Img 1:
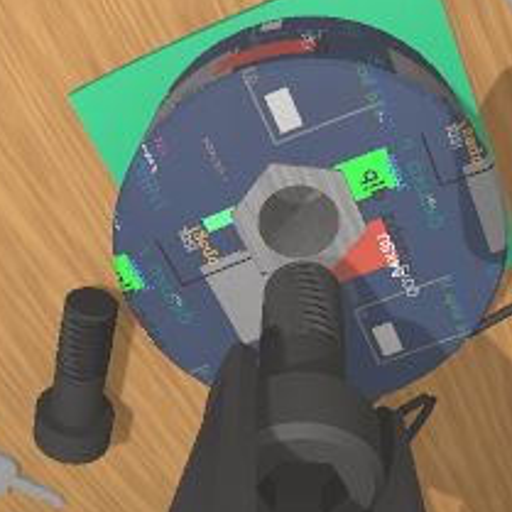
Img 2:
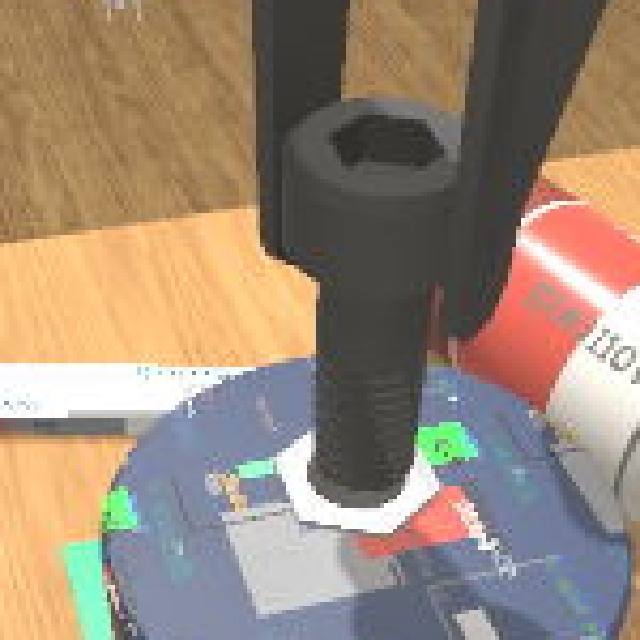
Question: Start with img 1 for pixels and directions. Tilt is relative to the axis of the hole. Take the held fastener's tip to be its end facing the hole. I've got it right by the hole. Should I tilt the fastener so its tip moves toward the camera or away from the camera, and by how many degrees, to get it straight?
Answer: Tip away from the camera, 2°
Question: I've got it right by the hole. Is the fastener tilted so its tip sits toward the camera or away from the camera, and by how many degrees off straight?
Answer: Tip toward the camera, 2°
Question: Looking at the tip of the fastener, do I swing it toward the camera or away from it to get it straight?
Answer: Away
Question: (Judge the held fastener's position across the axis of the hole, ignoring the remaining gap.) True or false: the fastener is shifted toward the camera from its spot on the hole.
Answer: False
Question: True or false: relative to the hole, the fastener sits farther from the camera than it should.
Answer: True
